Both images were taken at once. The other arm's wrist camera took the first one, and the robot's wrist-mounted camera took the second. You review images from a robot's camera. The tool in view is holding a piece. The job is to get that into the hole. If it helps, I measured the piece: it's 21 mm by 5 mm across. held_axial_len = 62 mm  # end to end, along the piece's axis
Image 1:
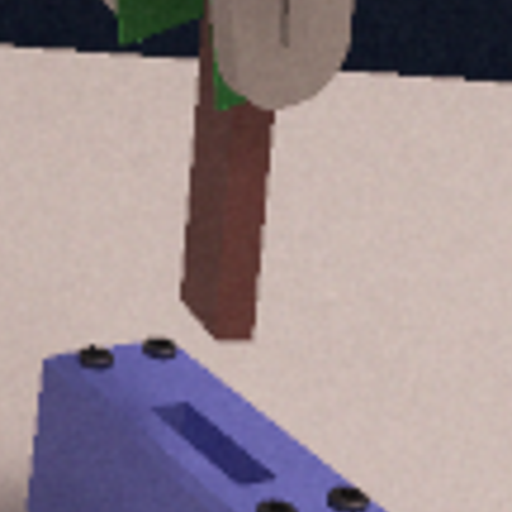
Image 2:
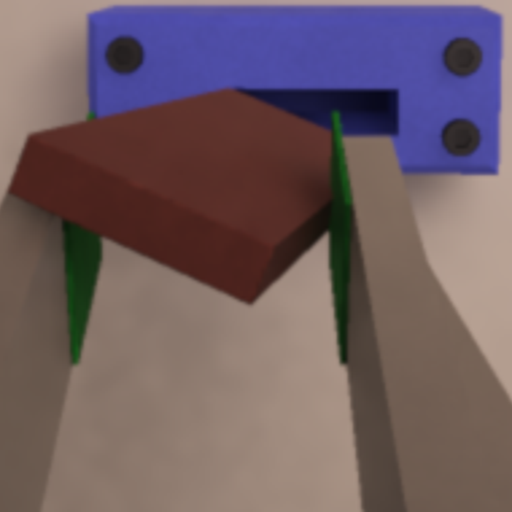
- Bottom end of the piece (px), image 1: (214, 321)
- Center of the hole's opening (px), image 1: (211, 442)
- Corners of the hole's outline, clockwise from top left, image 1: (147, 408), (186, 401), (279, 478), (238, 486)
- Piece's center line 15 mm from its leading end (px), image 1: (224, 206)
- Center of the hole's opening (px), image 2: (315, 112)
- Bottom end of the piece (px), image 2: (299, 139)
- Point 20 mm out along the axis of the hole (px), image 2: (314, 133)
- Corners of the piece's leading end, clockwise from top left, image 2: (229, 87), (385, 154), (370, 191), (214, 124)
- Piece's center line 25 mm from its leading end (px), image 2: (251, 162)
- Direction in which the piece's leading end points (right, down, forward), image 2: [0.23, -0.08, 0.97]
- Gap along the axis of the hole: 17.1 mm
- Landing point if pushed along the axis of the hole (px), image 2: (301, 119)
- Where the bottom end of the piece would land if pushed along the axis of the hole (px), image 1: (196, 436)

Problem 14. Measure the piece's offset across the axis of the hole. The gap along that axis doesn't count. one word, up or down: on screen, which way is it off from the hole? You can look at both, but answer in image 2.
down

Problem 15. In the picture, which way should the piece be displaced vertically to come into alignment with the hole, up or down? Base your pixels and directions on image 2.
Up

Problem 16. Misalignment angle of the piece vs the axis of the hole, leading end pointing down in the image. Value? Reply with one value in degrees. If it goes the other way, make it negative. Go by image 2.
+3

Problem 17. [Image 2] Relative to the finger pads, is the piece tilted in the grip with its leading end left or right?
Right

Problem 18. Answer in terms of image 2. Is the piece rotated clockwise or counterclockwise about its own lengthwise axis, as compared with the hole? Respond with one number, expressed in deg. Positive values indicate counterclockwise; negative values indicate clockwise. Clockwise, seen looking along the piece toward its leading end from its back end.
-22

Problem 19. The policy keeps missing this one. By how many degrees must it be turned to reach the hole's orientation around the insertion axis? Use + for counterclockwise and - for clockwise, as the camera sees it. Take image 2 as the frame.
22°

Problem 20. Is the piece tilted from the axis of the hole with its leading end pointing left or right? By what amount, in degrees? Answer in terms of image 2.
10 degrees right

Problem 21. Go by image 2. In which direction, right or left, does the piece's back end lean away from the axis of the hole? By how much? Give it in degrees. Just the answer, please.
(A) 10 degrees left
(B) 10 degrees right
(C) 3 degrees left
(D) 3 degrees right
A

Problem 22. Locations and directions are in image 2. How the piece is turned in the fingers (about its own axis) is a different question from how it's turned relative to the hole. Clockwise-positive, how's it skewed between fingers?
+22°

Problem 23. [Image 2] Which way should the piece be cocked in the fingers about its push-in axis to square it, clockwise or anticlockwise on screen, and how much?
anticlockwise, 22°

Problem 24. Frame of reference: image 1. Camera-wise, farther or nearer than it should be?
Farther

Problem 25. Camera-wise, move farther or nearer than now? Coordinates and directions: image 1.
Nearer
